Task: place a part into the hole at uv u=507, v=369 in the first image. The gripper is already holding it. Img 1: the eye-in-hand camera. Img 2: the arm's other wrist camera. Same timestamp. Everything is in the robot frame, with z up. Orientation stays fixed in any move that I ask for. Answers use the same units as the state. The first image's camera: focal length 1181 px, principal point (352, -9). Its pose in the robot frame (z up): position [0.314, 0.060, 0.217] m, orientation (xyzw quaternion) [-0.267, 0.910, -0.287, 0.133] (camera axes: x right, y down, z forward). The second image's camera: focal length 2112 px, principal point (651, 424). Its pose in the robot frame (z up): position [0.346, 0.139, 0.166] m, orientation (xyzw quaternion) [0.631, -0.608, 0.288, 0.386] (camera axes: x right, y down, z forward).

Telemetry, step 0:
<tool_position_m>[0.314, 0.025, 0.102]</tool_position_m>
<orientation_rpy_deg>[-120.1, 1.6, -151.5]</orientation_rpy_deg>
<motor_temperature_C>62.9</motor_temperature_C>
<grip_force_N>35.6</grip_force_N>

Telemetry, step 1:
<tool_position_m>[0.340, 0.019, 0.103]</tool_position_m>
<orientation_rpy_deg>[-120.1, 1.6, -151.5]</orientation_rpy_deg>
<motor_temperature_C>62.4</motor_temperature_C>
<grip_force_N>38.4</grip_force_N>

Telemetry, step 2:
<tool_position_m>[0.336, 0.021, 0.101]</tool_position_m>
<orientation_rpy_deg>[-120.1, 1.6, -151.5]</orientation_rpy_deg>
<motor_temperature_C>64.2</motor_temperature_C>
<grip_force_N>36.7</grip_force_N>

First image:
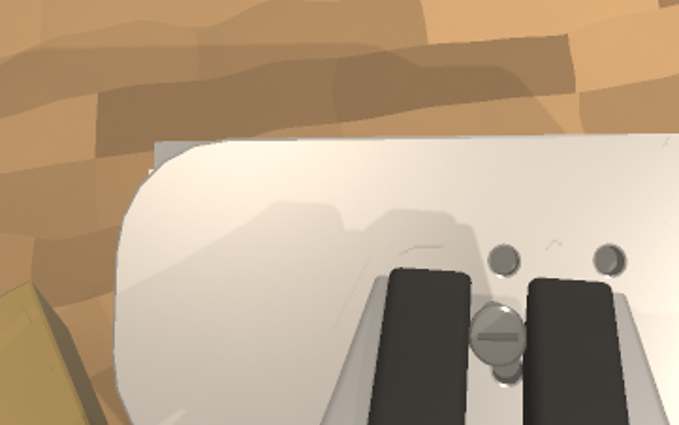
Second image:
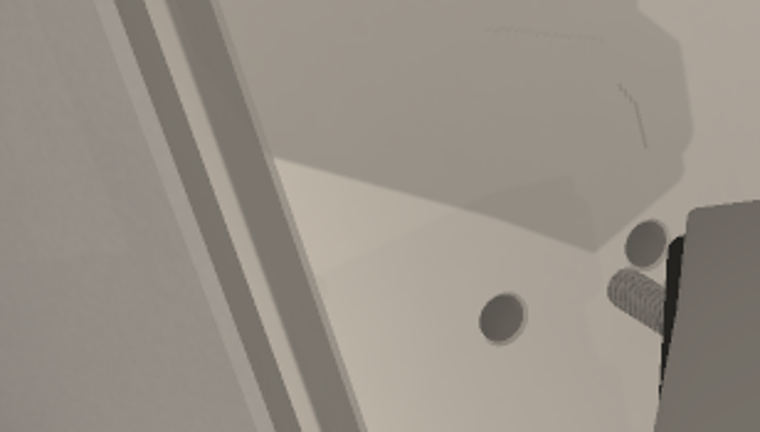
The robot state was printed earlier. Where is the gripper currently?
[0.336, 0.021, 0.101]
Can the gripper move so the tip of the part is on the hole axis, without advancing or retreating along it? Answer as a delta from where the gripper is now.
[-0.005, 0.004, -0.003]
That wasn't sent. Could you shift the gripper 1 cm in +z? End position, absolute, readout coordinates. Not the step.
[0.336, 0.021, 0.111]
